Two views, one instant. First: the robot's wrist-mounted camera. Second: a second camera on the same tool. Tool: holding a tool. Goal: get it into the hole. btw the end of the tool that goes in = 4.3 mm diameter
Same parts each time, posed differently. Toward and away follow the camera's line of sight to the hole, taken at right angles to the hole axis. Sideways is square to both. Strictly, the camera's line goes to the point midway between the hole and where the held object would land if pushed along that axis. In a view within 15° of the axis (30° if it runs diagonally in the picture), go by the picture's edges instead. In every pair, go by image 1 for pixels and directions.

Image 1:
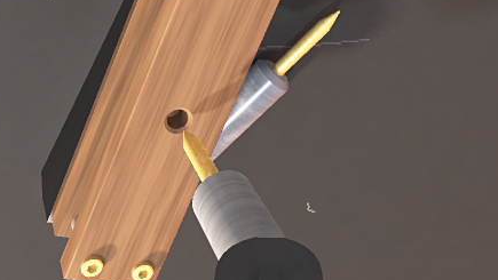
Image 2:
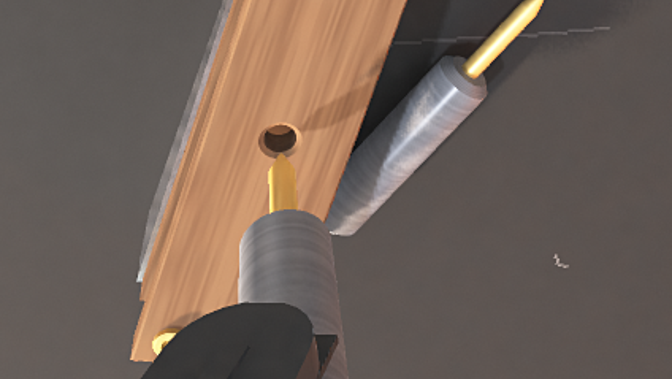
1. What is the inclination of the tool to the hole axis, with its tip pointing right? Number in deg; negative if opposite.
0
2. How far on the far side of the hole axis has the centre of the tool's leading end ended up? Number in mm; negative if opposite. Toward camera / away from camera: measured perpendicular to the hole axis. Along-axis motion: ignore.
0.0
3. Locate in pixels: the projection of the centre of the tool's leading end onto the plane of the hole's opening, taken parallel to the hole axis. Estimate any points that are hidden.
x=178, y=120

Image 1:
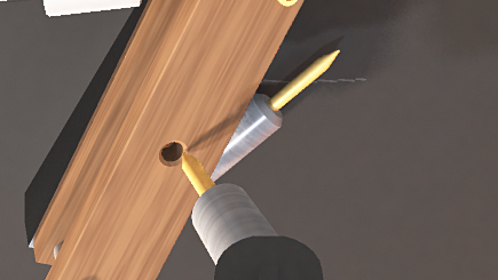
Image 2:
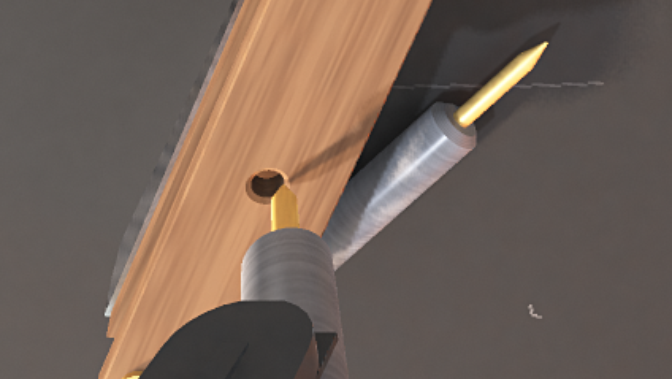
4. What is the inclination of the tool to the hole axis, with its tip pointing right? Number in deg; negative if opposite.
-2
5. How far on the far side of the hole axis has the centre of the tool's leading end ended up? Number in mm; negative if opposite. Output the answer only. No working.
1.3
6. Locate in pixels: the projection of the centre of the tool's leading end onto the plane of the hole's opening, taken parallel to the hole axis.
x=183, y=153
